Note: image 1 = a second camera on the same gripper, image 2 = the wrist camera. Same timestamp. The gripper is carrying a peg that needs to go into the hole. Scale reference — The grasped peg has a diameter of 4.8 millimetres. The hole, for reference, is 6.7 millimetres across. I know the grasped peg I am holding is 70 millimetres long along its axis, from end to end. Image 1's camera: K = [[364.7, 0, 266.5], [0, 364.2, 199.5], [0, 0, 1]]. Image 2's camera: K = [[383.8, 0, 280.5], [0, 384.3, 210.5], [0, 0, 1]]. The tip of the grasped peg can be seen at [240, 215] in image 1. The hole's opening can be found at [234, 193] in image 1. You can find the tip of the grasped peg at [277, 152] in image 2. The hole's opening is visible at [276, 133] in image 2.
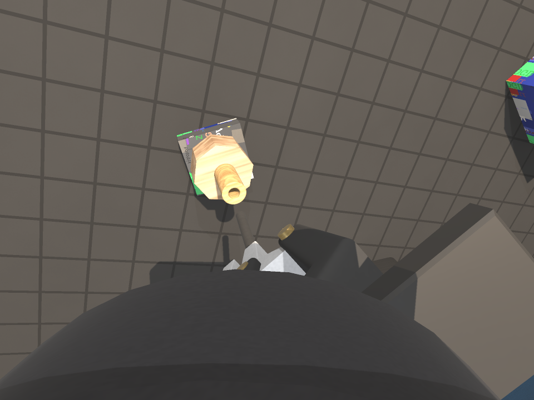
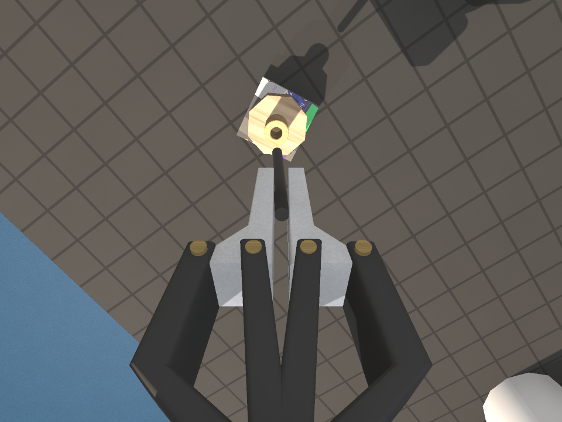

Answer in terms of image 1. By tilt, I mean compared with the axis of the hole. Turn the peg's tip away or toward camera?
toward
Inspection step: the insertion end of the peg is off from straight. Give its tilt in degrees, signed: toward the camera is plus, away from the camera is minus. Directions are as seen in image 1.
-4°
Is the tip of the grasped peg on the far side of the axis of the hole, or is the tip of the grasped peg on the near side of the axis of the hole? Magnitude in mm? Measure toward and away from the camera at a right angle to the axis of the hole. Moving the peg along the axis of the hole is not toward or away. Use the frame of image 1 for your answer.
4 mm to the near side
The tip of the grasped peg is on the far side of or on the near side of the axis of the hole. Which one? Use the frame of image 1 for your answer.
near side
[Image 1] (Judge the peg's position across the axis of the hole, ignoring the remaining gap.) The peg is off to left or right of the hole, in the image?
Left
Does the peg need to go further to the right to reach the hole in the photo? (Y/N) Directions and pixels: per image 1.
Y
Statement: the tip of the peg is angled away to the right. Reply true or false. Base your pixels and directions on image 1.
true
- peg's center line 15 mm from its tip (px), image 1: [245, 230]
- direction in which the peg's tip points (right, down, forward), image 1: [-0.21, -0.41, 0.89]
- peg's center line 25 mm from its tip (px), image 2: [278, 168]
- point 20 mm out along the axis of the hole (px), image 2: [276, 139]
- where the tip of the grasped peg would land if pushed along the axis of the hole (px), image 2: [277, 140]
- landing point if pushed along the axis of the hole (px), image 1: [229, 189]
